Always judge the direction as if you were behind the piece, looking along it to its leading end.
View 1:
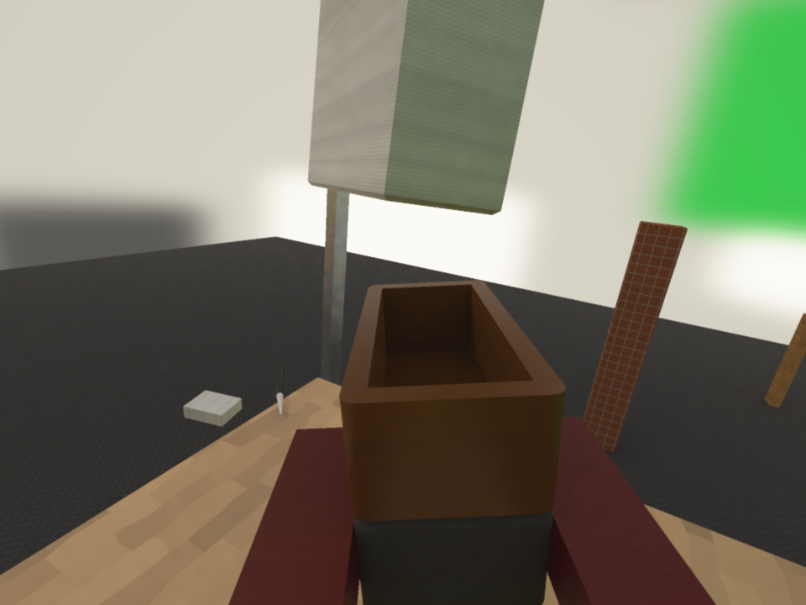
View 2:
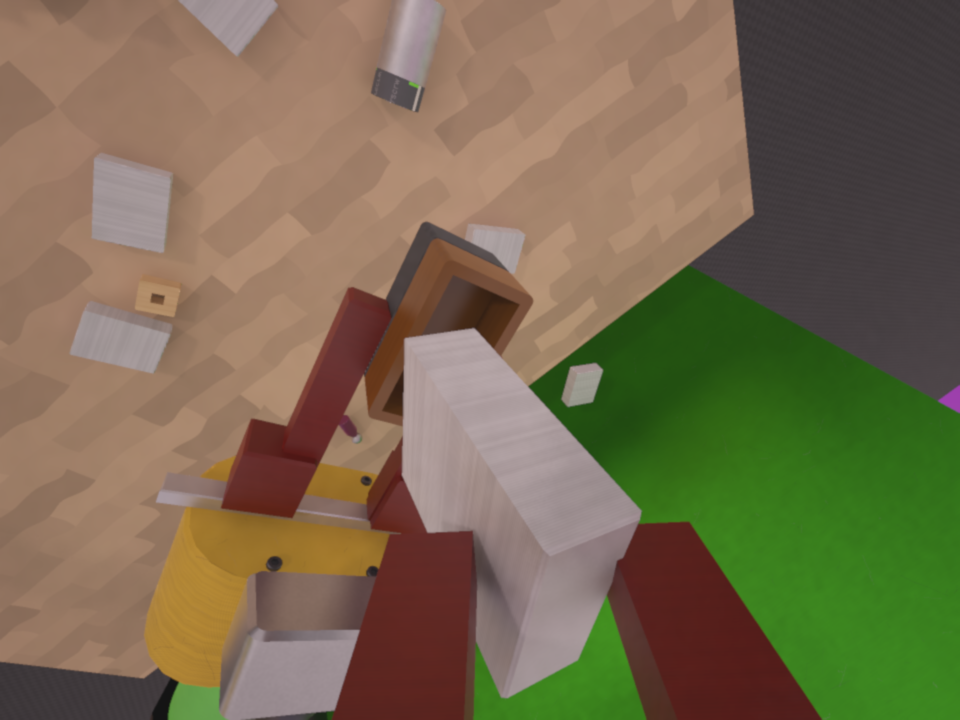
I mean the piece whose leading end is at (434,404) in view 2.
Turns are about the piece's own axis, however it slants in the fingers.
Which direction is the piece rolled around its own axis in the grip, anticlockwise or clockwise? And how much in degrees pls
Clockwise, 11 deg
